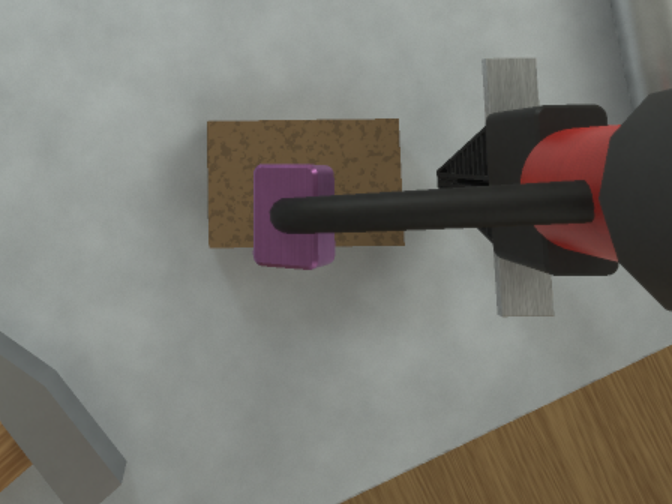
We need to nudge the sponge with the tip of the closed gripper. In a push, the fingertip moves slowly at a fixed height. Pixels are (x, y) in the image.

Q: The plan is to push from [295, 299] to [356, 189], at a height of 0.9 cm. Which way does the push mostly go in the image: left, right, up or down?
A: up

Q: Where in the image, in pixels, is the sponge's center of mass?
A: [301, 181]

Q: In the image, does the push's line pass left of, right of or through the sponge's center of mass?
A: Right of it

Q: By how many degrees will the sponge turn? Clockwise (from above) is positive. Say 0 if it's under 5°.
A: -32
